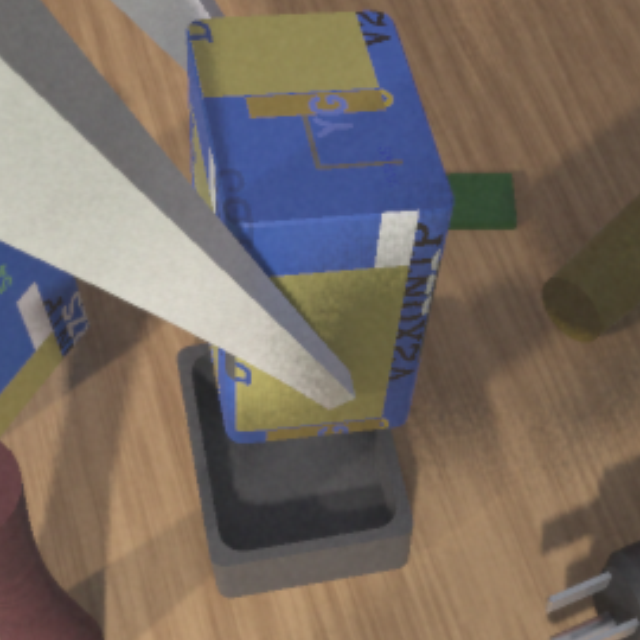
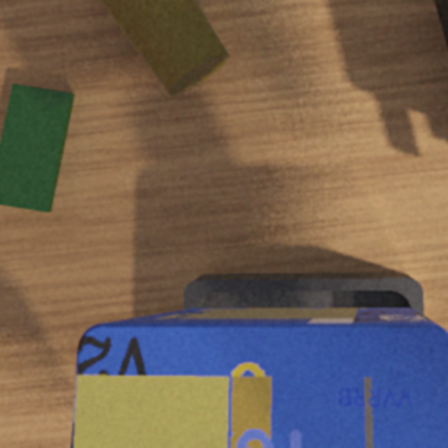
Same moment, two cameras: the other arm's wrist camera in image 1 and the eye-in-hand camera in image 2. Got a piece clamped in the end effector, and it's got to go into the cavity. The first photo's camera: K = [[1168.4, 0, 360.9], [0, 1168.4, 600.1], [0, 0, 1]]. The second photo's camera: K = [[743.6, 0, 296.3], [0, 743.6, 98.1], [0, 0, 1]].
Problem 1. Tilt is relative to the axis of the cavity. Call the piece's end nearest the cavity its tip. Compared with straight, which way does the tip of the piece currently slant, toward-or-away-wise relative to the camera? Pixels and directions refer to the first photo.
Toward the camera
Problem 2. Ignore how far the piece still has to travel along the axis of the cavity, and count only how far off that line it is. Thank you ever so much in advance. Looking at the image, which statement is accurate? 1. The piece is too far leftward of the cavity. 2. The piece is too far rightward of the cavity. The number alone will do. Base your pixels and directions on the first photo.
2
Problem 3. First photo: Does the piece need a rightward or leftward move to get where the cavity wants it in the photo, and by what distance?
Leftward, 2.9 mm
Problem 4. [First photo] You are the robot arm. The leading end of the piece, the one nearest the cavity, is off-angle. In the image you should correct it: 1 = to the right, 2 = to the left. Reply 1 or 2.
1
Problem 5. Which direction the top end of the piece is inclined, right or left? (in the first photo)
It is inclined to the right.
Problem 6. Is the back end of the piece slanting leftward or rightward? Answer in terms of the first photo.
It slants rightward.
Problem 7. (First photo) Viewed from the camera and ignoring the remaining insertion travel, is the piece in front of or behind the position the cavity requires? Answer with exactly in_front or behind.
behind
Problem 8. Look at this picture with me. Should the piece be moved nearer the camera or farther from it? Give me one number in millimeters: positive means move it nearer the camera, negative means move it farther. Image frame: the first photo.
+0.8 mm
